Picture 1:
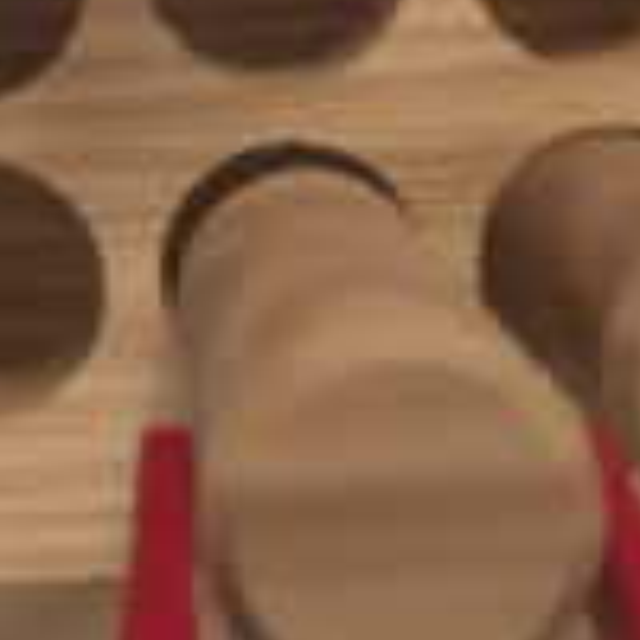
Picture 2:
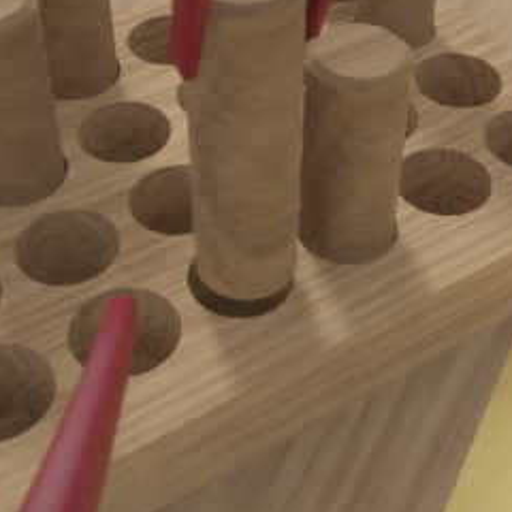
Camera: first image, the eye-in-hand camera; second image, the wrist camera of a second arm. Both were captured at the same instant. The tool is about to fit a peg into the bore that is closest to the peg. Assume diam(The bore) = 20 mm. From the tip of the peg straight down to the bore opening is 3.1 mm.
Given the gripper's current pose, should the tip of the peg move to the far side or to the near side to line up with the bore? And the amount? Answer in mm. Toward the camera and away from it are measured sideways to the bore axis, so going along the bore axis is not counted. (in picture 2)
0 mm
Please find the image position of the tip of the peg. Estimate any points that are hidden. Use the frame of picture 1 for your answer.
(304, 292)
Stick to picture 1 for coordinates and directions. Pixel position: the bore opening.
(292, 274)
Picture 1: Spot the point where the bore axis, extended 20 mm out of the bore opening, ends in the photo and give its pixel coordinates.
(311, 322)
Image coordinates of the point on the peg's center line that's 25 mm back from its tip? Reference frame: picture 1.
(332, 359)
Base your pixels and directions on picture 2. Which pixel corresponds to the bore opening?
(241, 276)
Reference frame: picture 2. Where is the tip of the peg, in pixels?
(246, 266)
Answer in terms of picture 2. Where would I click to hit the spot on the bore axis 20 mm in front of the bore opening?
(239, 199)
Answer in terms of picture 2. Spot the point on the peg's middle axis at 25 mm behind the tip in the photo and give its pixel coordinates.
(245, 166)
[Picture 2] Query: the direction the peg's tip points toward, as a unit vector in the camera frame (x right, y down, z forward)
[-0.02, 0.75, 0.66]
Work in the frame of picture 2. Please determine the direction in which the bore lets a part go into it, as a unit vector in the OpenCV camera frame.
[-0.02, 0.75, 0.66]
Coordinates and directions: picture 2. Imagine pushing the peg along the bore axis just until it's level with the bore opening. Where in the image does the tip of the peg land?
(246, 277)
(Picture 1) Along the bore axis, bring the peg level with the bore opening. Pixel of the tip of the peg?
(301, 285)
